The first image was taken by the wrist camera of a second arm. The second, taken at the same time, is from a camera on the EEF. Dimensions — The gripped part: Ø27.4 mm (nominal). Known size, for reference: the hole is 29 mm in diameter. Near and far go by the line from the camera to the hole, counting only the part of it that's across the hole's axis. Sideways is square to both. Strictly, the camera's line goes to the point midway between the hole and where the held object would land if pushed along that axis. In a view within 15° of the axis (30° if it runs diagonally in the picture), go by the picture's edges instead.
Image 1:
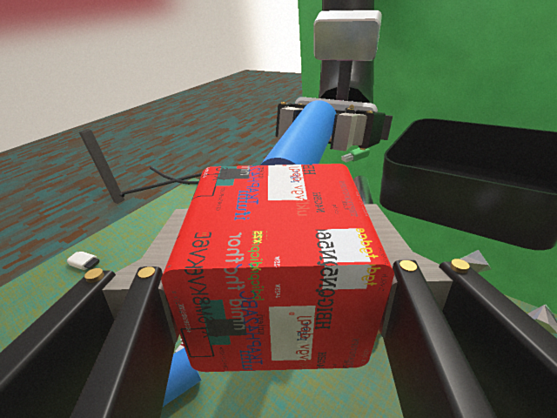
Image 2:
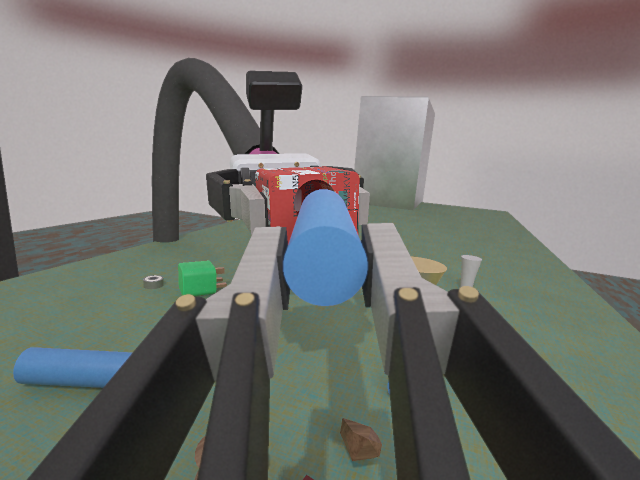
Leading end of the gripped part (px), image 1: (281, 182)
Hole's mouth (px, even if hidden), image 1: (277, 202)
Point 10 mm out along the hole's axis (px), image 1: (276, 190)
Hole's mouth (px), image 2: (315, 202)
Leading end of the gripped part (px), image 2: (323, 212)
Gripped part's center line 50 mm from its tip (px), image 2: (324, 232)
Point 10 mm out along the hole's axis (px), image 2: (320, 204)
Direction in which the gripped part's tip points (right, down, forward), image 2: [0.00, -0.26, 0.97]
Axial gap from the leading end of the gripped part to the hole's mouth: 22.2 mm
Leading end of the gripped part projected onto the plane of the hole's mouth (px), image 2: (312, 206)
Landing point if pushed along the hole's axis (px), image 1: (282, 207)

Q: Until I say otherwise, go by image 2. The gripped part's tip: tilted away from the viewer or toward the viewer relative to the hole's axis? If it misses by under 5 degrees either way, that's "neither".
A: Away

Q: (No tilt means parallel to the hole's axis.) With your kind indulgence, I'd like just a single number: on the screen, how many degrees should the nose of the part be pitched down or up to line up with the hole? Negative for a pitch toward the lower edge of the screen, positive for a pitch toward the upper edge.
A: -9°

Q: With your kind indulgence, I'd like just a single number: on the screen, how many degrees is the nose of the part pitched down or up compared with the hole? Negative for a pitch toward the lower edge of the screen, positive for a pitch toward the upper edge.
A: +9°

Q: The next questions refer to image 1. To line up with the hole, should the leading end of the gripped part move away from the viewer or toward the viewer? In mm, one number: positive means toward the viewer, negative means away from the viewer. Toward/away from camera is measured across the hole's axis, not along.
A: 2.7

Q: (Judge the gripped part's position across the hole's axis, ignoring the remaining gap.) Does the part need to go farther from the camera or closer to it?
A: Closer to the camera, by 2.7 mm.
